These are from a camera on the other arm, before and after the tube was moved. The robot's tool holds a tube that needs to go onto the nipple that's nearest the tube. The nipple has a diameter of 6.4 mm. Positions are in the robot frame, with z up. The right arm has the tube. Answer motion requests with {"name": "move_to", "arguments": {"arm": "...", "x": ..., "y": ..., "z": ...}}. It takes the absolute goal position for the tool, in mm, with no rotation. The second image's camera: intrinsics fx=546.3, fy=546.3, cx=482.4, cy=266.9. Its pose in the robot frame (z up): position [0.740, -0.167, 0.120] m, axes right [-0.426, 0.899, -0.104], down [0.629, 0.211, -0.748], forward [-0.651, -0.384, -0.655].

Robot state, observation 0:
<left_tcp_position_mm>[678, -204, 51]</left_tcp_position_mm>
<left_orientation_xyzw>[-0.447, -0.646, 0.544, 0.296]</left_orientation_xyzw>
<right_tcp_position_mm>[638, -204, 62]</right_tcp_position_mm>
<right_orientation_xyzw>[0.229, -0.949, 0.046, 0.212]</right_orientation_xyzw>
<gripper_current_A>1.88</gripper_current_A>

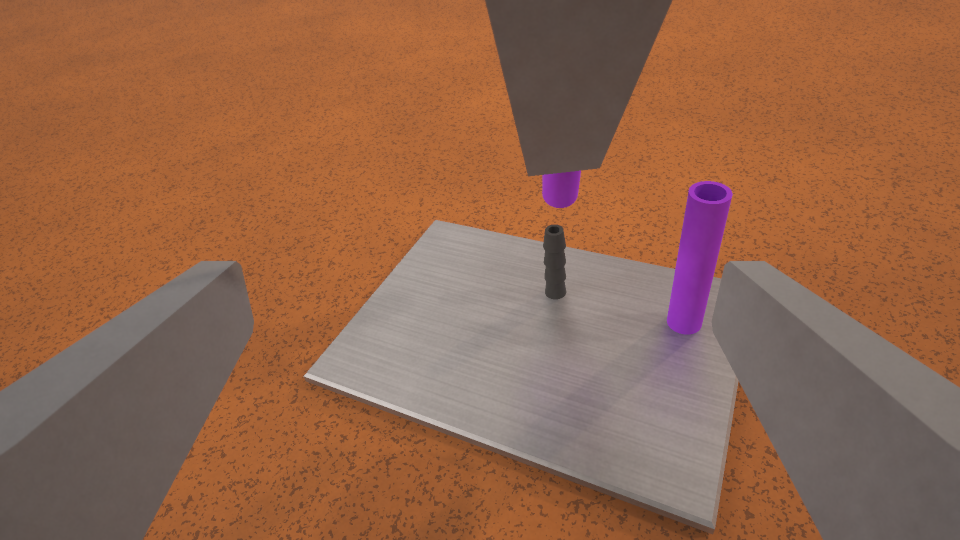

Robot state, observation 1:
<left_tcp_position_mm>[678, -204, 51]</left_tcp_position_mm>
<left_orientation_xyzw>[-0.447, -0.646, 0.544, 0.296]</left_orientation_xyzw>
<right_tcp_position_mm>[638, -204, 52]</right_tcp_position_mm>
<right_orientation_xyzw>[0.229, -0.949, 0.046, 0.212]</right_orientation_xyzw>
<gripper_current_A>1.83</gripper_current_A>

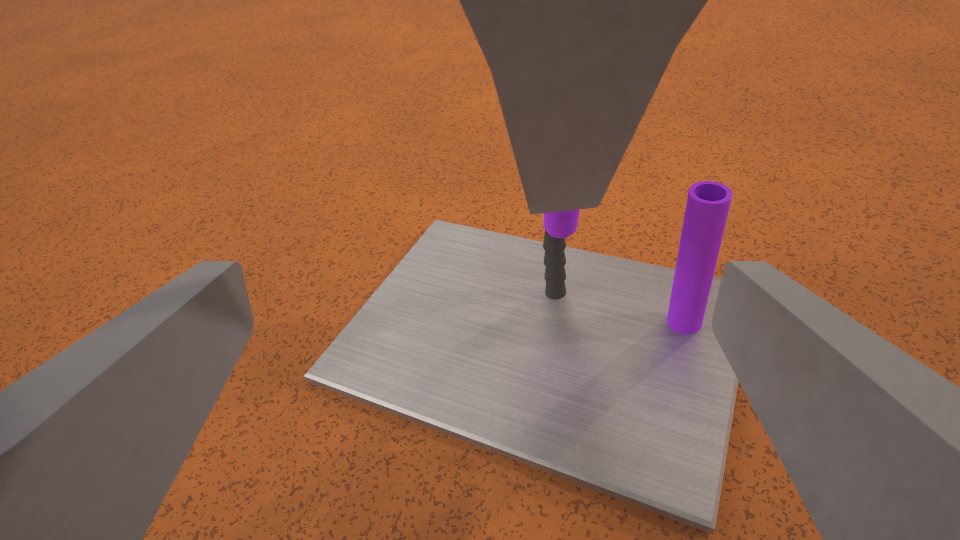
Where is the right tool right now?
[638, -204, 52]
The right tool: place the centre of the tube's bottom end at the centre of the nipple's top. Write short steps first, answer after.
Now at [638, -204, 52]
Move by [1, -2, -2]
x: 638 + 1 = 639
y: -204 - 2 = -206
z: 52 - 2 = 50
=> {"name": "move_to", "arguments": {"arm": "right", "x": 639, "y": -206, "z": 50}}
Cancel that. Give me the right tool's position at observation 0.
[638, -204, 62]
